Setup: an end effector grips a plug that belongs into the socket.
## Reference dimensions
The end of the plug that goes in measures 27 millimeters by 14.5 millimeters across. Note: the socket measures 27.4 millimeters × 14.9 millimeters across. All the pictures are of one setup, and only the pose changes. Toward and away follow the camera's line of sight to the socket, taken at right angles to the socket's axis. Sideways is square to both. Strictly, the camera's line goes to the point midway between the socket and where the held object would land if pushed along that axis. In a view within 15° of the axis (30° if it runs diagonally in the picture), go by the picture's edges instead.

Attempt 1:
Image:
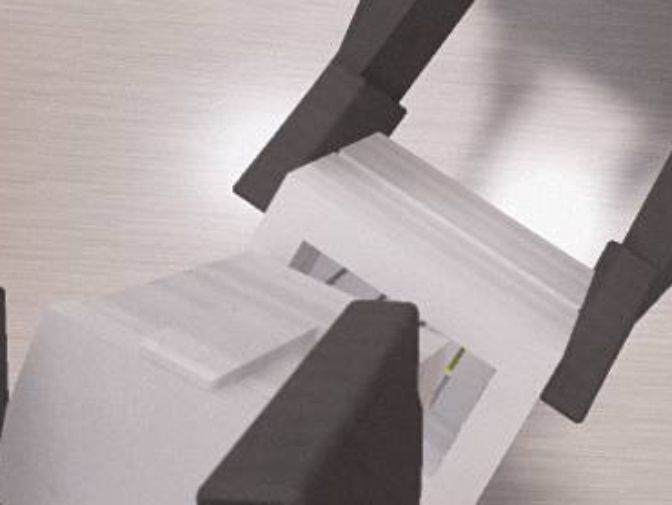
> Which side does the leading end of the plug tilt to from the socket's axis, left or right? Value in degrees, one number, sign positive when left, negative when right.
-11
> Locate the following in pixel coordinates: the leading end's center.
(326,357)

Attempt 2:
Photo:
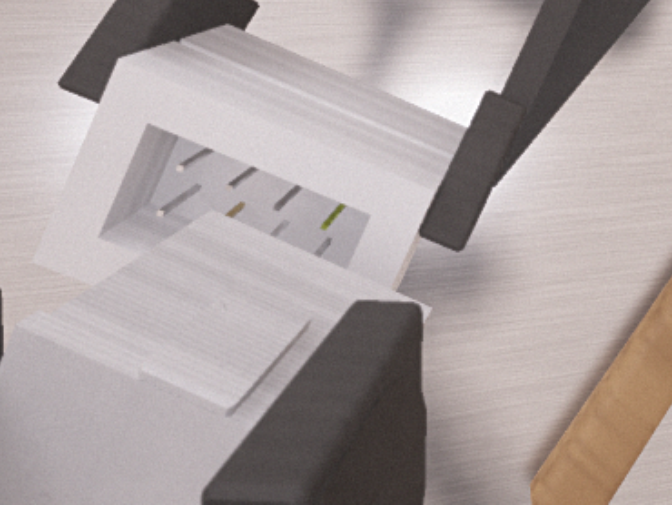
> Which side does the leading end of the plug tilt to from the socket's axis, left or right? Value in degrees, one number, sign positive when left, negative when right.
-5
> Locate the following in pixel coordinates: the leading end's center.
(299,314)

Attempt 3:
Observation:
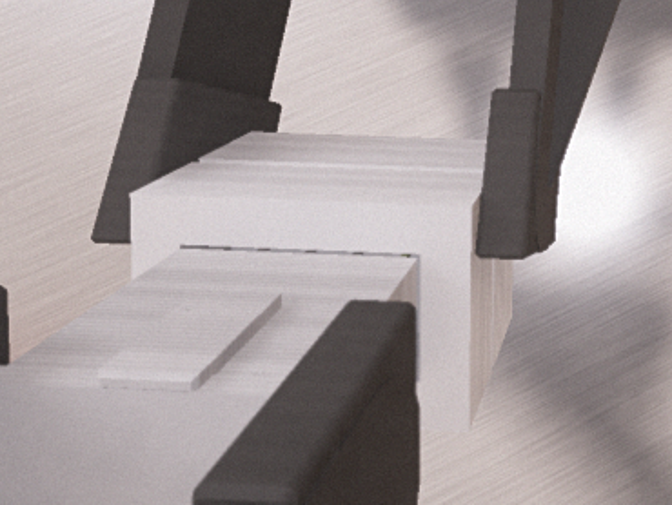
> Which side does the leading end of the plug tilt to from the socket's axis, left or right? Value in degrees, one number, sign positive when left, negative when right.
0
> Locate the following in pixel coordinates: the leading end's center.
(299,314)

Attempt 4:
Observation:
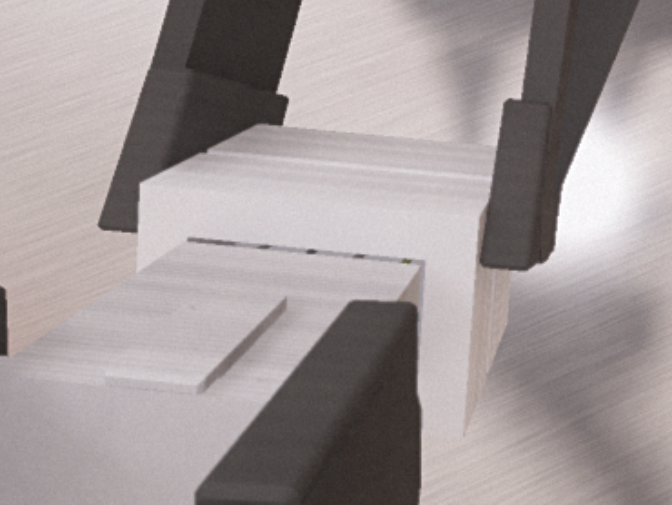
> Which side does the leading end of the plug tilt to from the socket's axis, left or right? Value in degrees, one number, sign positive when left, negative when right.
0
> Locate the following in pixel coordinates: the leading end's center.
(299,314)

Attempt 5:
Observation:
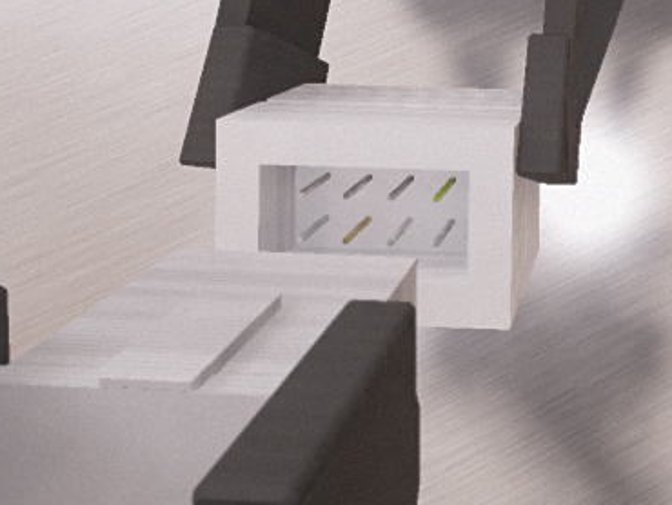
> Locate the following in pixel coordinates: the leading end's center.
(299,314)

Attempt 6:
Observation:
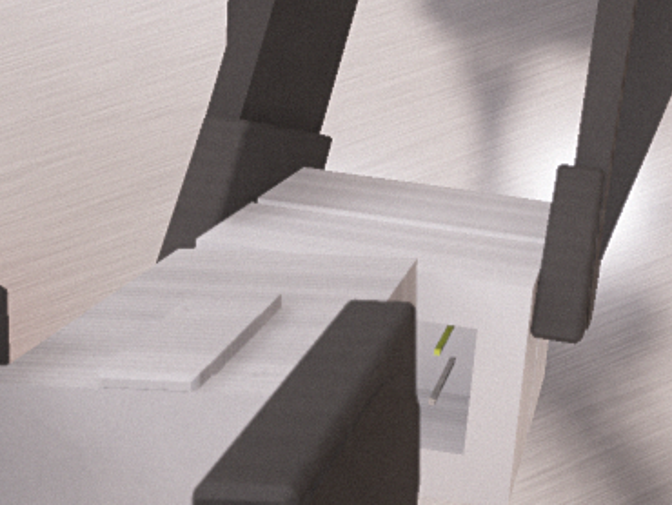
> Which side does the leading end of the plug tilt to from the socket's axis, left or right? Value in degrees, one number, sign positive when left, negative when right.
1
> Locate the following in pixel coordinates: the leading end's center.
(299,314)

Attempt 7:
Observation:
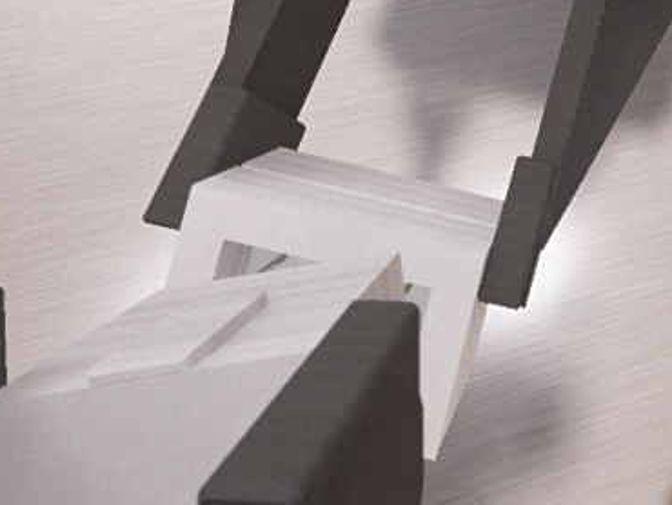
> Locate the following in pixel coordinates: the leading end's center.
(289,333)

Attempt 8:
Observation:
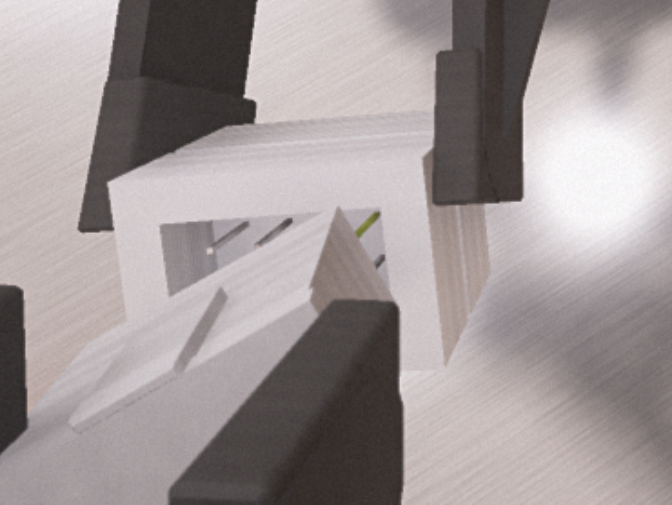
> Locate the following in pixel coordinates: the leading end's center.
(253,322)
